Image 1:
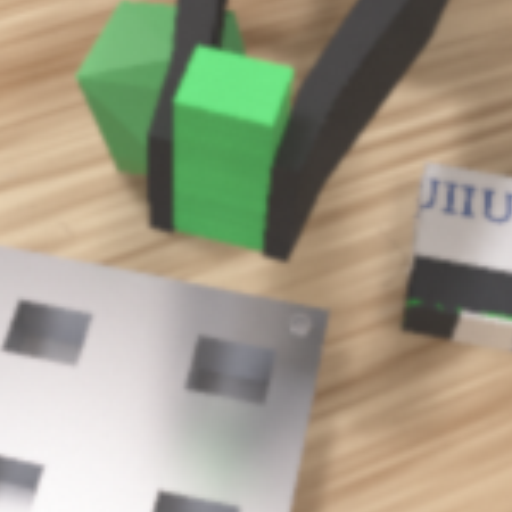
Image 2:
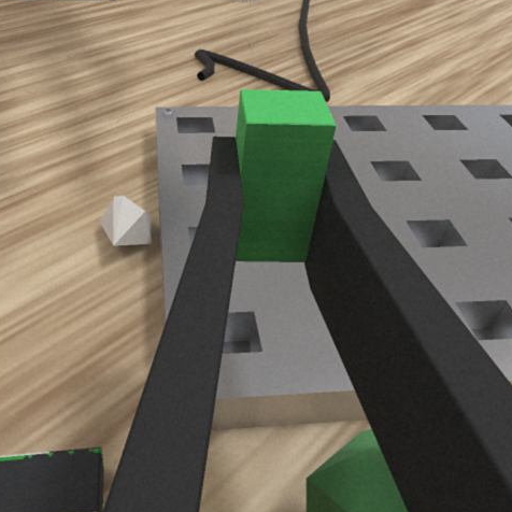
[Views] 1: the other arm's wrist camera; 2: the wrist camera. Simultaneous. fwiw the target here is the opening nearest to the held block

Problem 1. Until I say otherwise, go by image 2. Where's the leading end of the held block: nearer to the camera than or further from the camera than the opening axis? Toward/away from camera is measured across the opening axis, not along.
Nearer
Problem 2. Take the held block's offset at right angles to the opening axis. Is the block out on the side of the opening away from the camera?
No
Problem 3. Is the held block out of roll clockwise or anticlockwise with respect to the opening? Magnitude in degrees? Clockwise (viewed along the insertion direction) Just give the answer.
Clockwise, 4 degrees
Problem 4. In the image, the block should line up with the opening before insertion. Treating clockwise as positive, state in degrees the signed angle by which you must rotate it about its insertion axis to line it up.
-4°
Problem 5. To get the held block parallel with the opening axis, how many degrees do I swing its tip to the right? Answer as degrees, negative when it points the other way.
0
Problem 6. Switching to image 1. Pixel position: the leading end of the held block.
(227, 214)
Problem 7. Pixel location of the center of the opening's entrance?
(231, 369)
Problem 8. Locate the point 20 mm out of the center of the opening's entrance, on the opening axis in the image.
(234, 316)
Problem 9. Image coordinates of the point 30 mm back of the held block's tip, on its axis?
(233, 99)
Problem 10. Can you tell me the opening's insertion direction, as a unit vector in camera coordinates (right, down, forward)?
[-0.04, 0.54, 0.84]
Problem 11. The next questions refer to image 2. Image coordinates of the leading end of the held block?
(264, 241)
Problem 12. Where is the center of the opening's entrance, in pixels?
(229, 332)
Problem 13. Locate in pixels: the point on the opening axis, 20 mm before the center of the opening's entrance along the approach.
(235, 283)
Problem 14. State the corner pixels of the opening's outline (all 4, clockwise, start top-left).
(197, 313), (254, 311), (262, 351), (202, 355)
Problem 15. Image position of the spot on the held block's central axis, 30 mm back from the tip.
(283, 123)
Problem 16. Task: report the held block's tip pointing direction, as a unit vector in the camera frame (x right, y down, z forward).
[-0.04, 0.82, 0.57]
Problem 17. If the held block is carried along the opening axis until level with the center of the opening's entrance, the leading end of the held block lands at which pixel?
(245, 354)
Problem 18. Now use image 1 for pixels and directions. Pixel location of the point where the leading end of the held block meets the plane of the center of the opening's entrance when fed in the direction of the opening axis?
(221, 337)
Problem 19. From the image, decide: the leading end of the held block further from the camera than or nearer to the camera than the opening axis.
Further
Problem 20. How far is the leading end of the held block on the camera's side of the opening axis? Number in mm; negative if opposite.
-7.3
